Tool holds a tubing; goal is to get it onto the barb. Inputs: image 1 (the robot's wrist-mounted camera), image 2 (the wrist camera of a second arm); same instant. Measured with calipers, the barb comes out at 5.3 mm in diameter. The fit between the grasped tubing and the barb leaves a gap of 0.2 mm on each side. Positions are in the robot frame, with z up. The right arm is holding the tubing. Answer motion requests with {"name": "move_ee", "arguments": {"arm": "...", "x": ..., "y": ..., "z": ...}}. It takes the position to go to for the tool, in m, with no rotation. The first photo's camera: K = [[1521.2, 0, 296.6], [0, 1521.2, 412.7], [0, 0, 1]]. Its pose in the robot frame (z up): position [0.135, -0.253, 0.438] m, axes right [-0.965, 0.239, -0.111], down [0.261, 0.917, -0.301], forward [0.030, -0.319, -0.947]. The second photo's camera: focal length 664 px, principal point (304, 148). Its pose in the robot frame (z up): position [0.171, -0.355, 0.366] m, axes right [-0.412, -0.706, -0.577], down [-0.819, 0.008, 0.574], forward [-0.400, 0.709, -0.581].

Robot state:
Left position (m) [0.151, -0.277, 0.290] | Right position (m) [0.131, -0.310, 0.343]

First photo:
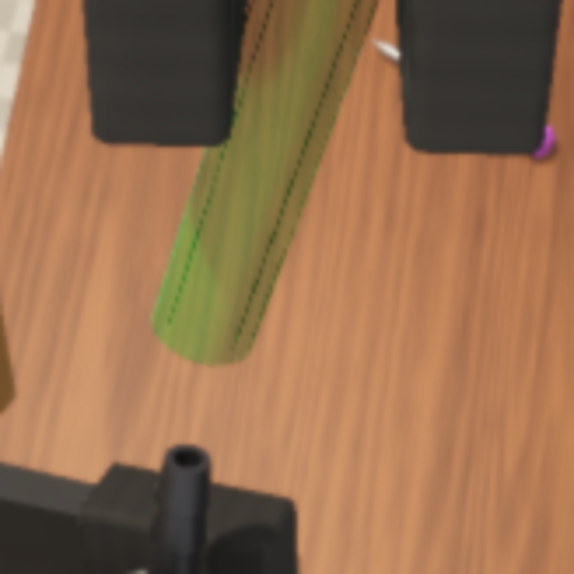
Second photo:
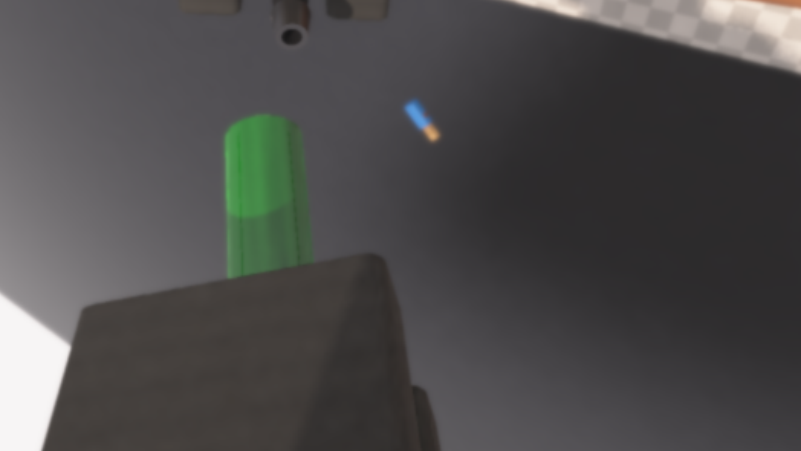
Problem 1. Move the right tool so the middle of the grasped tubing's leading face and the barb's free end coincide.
{"name": "move_ee", "arguments": {"arm": "right", "x": 0.136, "y": -0.305, "z": 0.328}}
